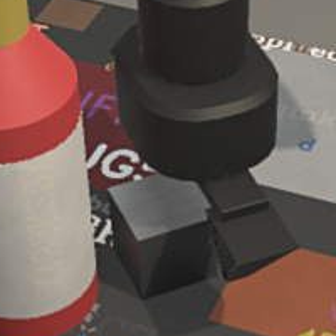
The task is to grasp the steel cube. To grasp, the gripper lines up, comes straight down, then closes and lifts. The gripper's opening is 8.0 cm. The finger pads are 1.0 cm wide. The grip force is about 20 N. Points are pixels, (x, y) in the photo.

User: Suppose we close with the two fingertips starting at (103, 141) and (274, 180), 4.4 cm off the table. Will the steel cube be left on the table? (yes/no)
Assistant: yes
